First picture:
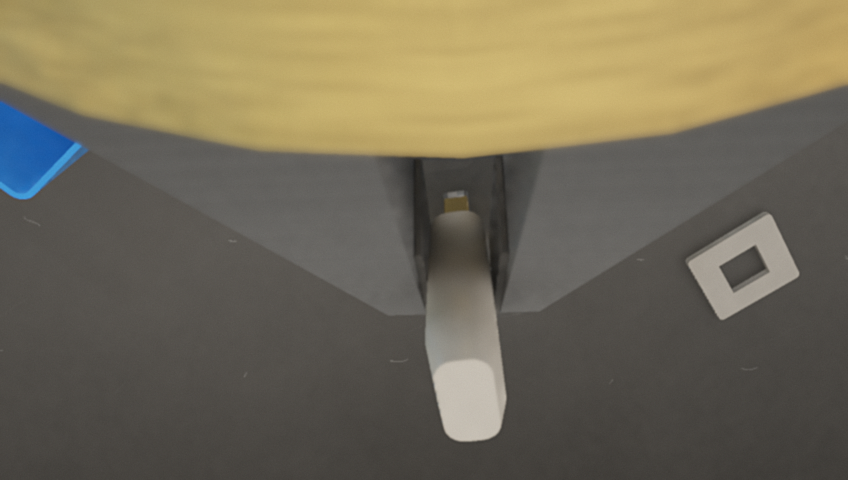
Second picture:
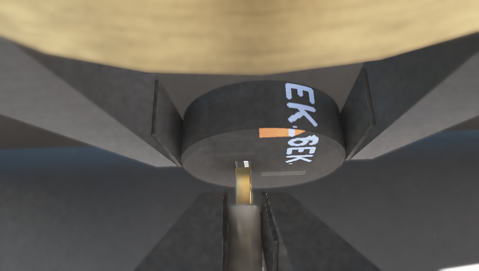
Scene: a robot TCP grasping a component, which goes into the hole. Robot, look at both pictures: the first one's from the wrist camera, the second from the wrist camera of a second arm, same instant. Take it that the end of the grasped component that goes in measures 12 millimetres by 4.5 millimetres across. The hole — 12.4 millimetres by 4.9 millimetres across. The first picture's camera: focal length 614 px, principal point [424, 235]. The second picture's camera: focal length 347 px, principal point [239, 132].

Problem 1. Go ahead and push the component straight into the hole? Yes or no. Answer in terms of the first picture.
Yes. It's lined up and straight, so push it straight in.
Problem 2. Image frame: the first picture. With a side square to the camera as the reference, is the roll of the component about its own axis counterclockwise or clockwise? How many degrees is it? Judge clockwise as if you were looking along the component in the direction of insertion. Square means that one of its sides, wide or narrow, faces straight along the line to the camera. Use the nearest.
Counterclockwise, 6°
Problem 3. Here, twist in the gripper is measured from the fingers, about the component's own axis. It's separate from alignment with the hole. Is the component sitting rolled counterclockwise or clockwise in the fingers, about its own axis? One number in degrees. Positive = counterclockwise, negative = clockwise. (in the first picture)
6
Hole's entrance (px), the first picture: [459, 219]
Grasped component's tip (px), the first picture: [459, 223]
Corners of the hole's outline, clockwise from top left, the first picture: [443, 193], [467, 190], [475, 244], [452, 247]
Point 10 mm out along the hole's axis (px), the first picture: [460, 243]
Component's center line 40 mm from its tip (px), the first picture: [465, 353]
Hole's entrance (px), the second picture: [243, 167]
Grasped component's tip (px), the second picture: [243, 172]
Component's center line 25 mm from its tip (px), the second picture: [245, 254]
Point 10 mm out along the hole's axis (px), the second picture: [244, 197]
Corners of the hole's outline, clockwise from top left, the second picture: [234, 161], [250, 160], [252, 173], [237, 173]
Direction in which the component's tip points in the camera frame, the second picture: [-0.02, -0.91, 0.42]
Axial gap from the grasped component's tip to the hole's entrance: 2 mm
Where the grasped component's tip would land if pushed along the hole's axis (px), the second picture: [243, 167]
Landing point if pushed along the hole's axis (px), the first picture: [459, 219]
